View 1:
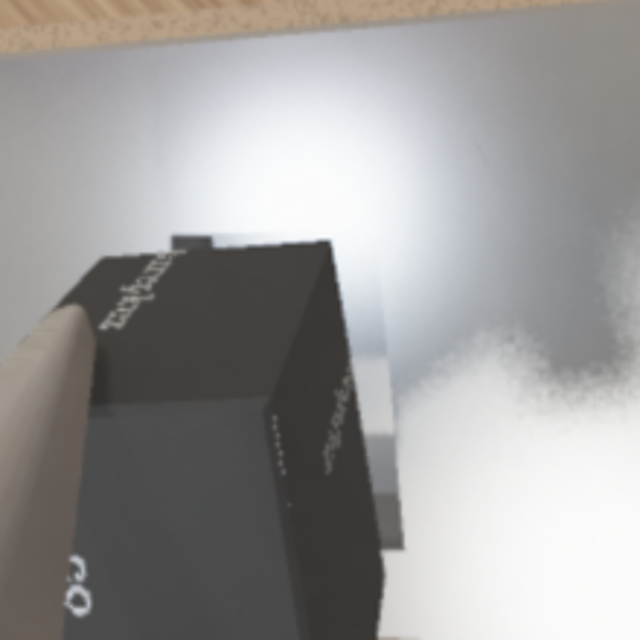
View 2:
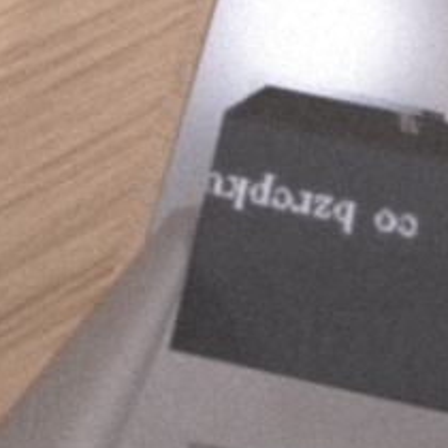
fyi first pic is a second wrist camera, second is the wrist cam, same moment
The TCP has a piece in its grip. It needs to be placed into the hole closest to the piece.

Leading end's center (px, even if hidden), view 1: [242, 410]
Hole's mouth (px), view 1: [282, 386]
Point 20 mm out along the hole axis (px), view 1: [245, 430]
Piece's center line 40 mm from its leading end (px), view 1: [154, 614]
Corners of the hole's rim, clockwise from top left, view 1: [169, 234], [375, 227], [405, 551], [191, 541]
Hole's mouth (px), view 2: [333, 166]
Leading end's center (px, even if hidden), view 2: [360, 189]
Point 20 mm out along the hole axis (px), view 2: [346, 186]
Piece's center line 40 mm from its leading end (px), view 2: [352, 253]
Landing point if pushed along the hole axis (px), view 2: [345, 169]
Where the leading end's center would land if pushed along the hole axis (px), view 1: [280, 367]
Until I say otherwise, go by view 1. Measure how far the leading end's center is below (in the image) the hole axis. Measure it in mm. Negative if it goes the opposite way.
-3
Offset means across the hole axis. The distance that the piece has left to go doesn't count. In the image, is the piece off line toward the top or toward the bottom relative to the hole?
Toward the top
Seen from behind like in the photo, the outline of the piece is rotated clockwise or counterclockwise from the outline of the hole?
counterclockwise
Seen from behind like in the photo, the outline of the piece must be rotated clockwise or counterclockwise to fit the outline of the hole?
clockwise
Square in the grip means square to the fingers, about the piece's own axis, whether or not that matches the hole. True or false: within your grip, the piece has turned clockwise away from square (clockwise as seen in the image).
True
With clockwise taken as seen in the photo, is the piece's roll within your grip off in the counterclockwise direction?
No
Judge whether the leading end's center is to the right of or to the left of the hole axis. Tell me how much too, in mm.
0 mm
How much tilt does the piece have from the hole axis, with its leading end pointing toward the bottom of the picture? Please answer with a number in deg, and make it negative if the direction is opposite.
-10
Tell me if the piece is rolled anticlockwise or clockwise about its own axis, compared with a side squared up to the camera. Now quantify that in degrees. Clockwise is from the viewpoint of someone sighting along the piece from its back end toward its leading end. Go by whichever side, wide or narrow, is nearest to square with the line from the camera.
Anticlockwise, 31 degrees
